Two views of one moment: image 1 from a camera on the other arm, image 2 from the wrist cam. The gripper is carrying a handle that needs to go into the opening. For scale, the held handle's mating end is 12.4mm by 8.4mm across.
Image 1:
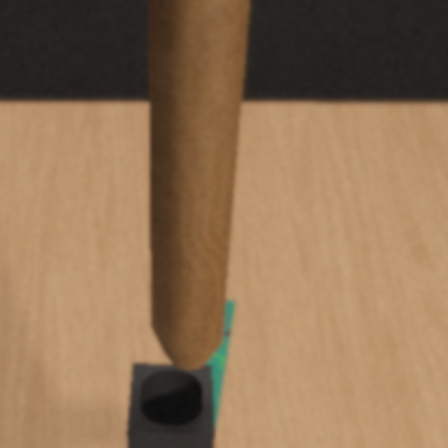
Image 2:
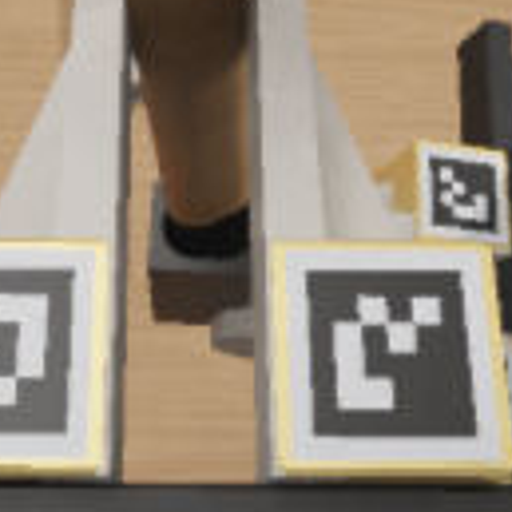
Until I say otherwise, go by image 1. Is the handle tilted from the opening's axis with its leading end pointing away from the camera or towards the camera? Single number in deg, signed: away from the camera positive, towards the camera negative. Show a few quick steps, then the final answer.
If it were straight, the handle would be seen about 55° from end-on
It's seen about 58° from end-on
Its tail end leans 58 - 55 = 3° away from the camera, so its leading end points towards the camera
Final answer: -3
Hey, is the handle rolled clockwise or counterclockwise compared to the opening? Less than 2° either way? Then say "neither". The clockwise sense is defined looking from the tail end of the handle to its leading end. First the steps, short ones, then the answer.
Across its leading end, its midline runs from (169, 359) to (200, 351)
Matched to the opening, that would run from (167, 355) to (202, 356)
So it's rolled about 28° counterclockwise
Final answer: Counterclockwise
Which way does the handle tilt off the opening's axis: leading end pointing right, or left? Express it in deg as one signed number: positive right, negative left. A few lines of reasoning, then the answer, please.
Leading end at (185, 355)
30 mm back along its center line: (193, 129)
If it were straight, that would be at (193, 133)
The difference has a component of 0.0 px left
At about 8.76 px/mm, that's 0.0 / 8.76 = 0.0 mm
Its tail end leans asin(0.0 / 30) = 0° that way
Final answer: 0
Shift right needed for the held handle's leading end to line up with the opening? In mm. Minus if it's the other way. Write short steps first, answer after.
Leading end at (185, 355), opening at (171, 396)
Gap along the axis ≈ 7.5 mm
Pushed straight in, it lands at (183, 396)
Its miss has a component of 12.0 px right
Scale that way ≈ 6.49 px/mm
Offset = 12.0 / 6.49 = 1.8 mm
Final answer: -1.8
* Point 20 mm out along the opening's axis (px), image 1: (173, 276)
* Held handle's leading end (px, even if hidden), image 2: (209, 199)
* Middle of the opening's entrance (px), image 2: (208, 226)
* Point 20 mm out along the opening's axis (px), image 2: (209, 185)
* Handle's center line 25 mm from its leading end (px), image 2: (202, 140)
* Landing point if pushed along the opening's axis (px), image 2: (208, 214)
